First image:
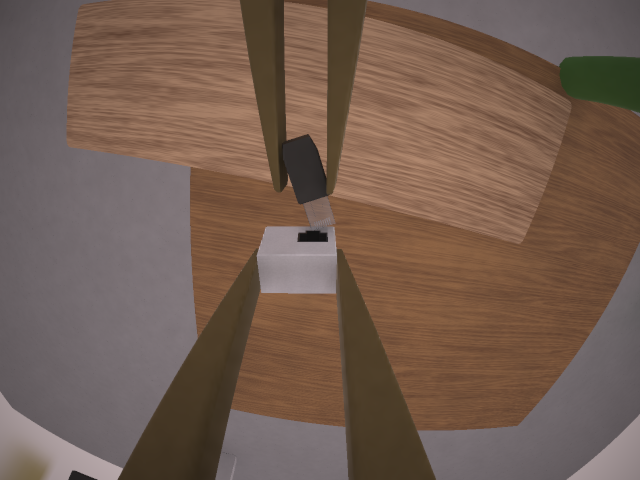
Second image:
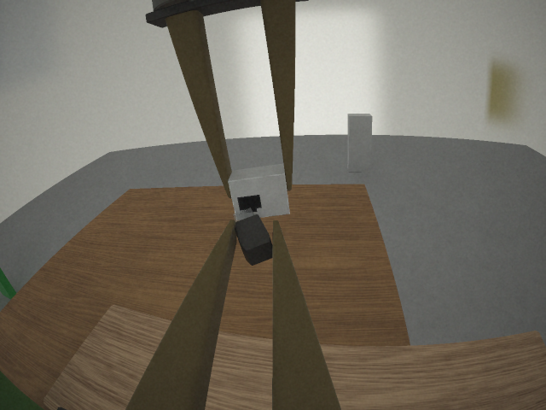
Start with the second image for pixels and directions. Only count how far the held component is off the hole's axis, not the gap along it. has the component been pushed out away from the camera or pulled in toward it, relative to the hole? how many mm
pushed out away from the camera, 7.7 mm
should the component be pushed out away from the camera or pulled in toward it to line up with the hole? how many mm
pulled in toward the camera, 7.7 mm
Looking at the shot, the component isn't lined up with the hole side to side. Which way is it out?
Left
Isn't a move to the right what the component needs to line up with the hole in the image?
Yes
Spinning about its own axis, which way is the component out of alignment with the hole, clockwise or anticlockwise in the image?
It's out anticlockwise.
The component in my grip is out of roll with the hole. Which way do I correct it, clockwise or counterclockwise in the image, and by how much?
Clockwise, by 7°.
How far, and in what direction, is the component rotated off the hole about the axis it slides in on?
7 degrees counterclockwise
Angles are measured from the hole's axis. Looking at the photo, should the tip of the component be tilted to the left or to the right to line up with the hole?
To the right.
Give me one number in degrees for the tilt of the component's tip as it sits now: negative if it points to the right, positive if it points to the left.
+16°
